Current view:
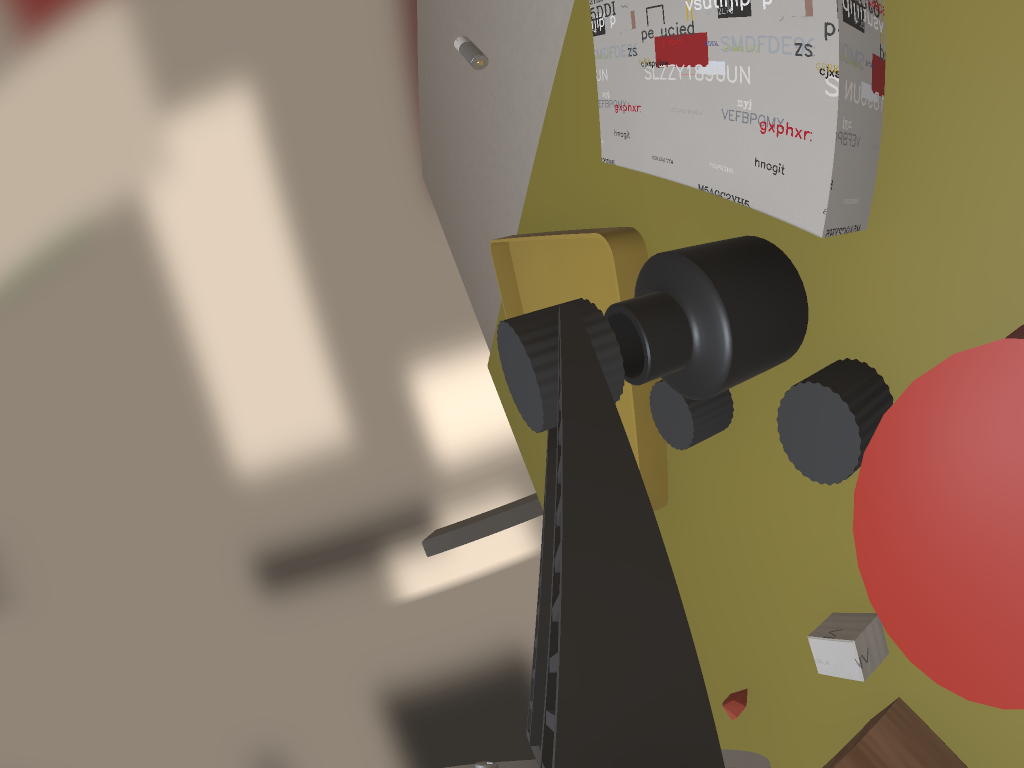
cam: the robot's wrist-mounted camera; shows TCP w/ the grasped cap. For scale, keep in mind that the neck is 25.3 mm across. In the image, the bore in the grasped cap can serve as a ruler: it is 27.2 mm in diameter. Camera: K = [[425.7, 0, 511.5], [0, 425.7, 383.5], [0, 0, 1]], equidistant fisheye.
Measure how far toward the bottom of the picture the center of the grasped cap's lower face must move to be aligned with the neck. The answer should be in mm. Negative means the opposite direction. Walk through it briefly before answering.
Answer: Leading end at (593,352), neck at (623,345)
Gap along the axis ≈ 10.0 mm
Pushed straight on, it lands at (622,342)
Its miss has a component of 2.9 px toward the top of the picture
Scale that way ≈ 3.4 px/mm
Offset = 2.9 / 3.4 = 0.9 mm
Answer: +0.9
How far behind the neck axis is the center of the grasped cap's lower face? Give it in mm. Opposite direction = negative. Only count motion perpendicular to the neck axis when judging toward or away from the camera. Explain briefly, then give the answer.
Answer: Leading end at (593,352), neck at (623,345)
Gap along the axis ≈ 10.0 mm
Pushed straight on, it lands at (622,342)
Its miss has a component of 0.4 px away from the viewer
Scale that way ≈ 1.61 px/mm
Offset = 0.4 / 1.61 = 0.2 mm
Answer: +0.2
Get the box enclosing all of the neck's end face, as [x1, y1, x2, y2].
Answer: [602, 305, 647, 384]
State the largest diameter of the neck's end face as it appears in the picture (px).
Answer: 82 px
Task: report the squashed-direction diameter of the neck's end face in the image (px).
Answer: 39 px
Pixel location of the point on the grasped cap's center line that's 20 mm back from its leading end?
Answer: (530,373)
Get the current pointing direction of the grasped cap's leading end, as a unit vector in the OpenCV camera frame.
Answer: [0.92, -0.31, 0.23]
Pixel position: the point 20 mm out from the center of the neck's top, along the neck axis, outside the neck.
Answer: (563,365)
